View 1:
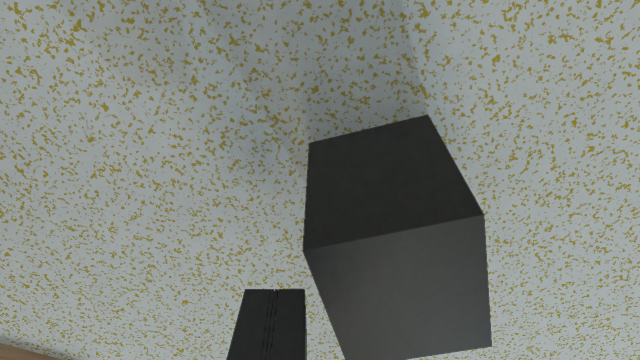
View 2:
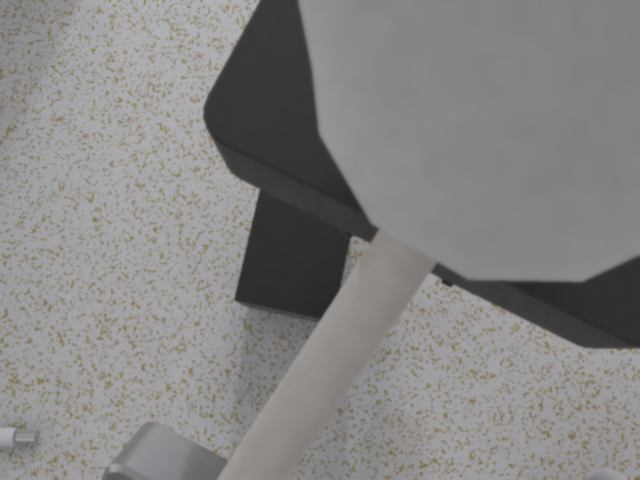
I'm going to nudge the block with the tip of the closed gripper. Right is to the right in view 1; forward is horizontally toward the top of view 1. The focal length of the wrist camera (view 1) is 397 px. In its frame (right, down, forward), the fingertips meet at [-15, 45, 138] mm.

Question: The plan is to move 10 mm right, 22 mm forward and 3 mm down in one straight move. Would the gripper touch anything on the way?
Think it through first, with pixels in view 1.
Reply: Path of the gripper's tip: [276, 310] to [303, 259]
Height above the table: 41 mm to 38 mm
After 15 mm, a finger hits the block at [324, 305].
Answer: Yes

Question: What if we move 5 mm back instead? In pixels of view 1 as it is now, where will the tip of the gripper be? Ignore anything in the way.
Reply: [277, 319]

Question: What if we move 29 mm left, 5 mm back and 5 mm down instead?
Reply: [199, 308]

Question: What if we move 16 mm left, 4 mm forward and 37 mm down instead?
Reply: [247, 232]
